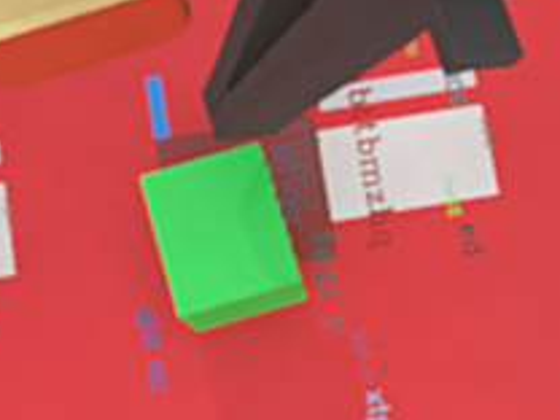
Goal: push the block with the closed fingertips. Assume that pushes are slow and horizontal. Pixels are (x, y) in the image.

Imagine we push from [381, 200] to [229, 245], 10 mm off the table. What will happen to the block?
It slides along with almost no turn.
